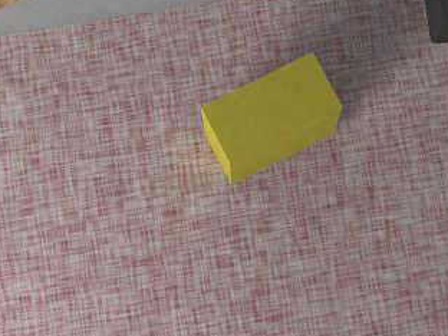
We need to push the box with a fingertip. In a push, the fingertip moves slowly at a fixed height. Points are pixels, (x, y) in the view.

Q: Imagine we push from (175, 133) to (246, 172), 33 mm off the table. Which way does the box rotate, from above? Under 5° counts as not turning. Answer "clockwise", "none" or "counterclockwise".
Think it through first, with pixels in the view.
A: In the view, it goes mostly right.
The center of mass is at (270, 121).
The push's line passes below the center of mass.
Pushing right, below the center of mass, turns it counterclockwise.
Answer: counterclockwise
